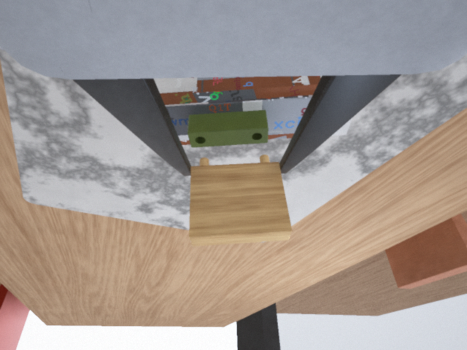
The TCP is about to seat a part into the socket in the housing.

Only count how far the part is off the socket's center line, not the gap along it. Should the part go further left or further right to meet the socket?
left
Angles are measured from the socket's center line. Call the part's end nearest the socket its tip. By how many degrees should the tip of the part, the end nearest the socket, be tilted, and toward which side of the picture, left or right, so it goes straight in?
2° to the right
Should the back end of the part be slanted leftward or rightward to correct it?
It should be slanted leftward.
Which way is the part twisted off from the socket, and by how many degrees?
Clockwise, 4°
